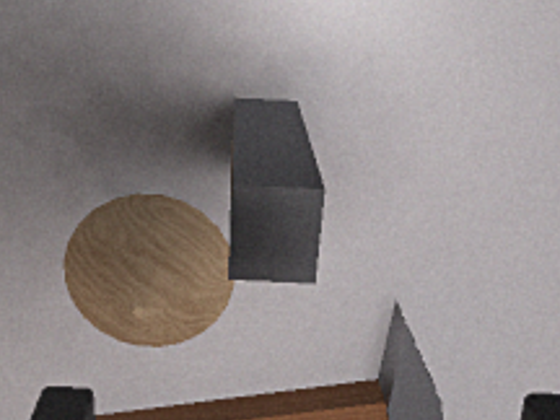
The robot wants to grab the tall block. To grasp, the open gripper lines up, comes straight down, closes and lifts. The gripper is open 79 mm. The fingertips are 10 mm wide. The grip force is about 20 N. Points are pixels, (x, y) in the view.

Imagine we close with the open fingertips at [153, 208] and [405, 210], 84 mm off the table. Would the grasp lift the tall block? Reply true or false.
true
